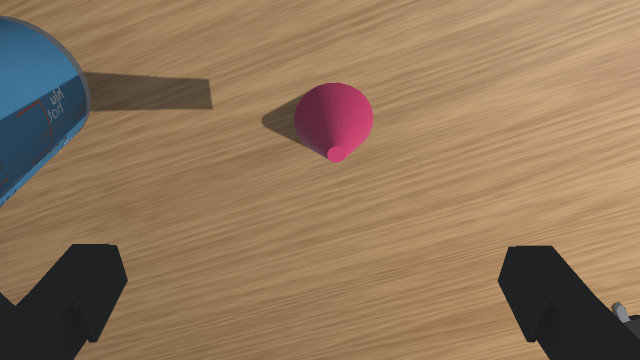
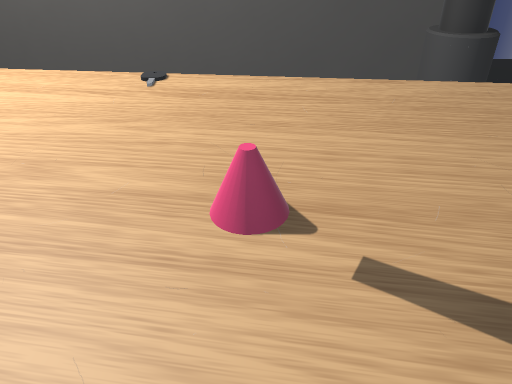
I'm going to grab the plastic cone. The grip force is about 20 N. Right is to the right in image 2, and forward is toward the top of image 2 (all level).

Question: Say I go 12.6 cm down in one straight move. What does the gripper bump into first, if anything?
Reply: The table
